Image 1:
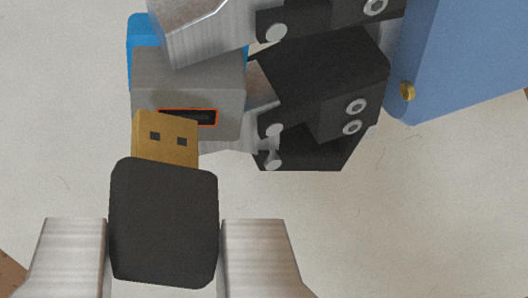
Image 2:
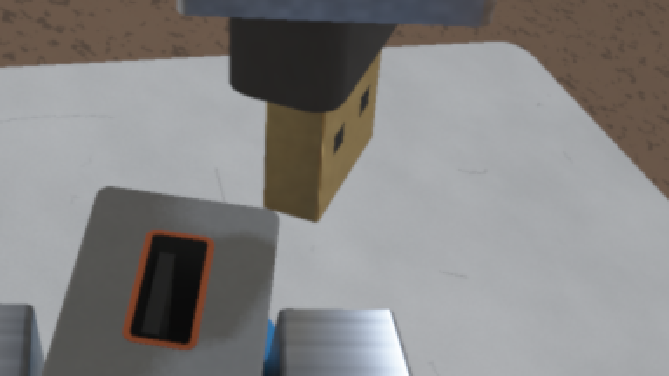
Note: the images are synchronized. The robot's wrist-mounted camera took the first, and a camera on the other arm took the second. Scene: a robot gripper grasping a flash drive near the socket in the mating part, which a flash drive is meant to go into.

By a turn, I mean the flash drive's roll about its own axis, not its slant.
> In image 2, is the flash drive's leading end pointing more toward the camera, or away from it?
away
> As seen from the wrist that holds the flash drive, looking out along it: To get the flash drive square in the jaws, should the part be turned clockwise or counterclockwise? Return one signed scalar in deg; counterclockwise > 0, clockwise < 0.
19
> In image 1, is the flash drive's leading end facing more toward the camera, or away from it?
away
